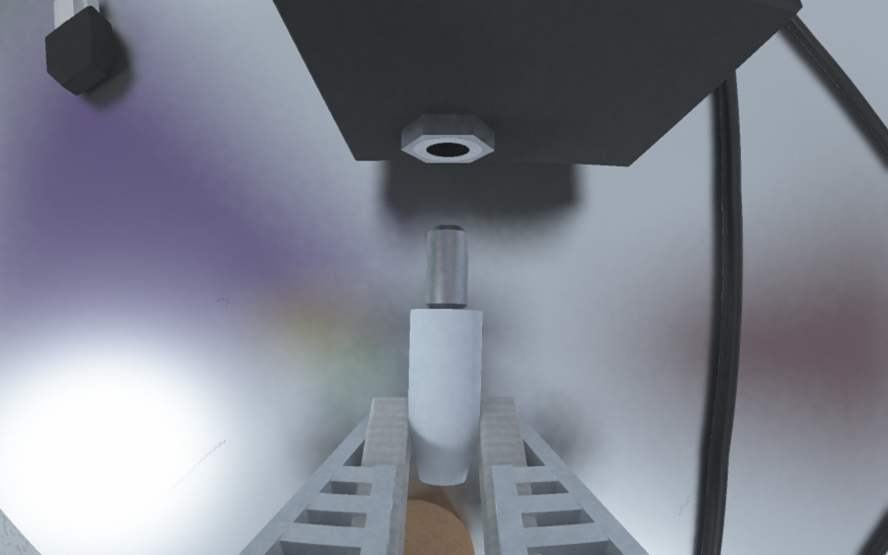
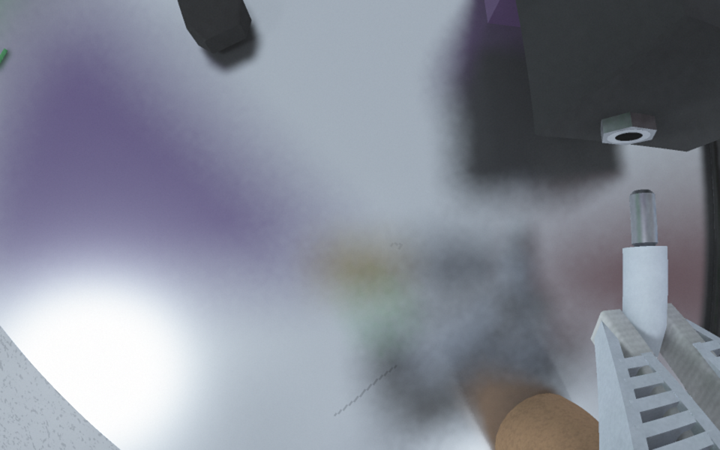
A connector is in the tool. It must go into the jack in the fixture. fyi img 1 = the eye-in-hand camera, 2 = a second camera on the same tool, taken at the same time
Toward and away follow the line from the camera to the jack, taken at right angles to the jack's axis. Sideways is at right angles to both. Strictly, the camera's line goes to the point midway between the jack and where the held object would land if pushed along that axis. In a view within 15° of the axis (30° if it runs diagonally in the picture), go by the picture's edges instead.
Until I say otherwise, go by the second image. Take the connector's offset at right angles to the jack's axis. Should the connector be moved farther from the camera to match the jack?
Yes

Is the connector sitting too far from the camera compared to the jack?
No

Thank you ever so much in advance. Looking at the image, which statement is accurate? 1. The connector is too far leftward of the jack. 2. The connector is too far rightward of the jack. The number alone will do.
2

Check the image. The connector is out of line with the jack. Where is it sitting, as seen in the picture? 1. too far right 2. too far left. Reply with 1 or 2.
1
